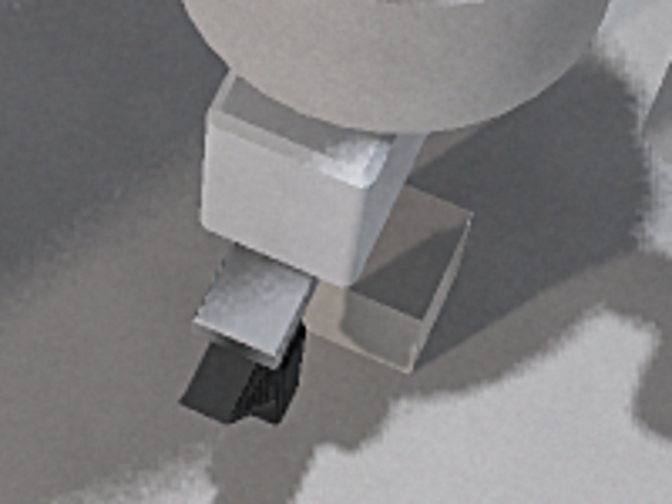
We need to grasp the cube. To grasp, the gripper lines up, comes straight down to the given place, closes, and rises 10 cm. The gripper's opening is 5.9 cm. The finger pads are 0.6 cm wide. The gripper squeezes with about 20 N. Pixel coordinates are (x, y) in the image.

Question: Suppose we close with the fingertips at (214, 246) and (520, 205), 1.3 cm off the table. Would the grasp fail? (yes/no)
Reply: yes
